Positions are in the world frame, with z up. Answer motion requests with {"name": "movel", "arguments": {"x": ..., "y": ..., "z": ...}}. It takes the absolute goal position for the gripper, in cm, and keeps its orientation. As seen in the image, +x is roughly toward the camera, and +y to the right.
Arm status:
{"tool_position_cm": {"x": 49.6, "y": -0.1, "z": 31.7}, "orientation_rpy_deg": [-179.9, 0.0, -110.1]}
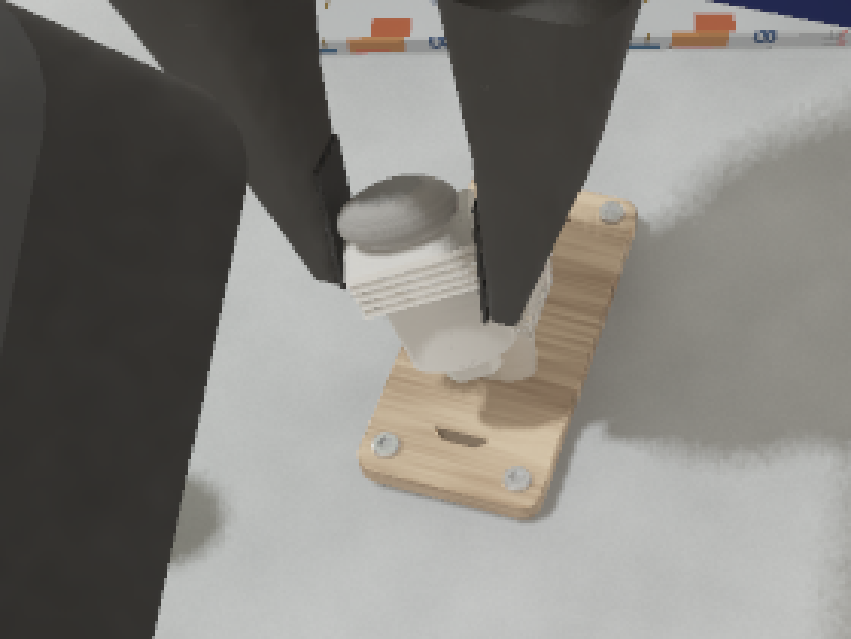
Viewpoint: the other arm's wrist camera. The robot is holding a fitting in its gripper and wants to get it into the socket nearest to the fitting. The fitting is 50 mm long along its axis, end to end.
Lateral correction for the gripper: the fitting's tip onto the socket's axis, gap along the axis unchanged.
{"name": "movel", "arguments": {"x": 49.6, "y": -0.6, "z": 31.7}}
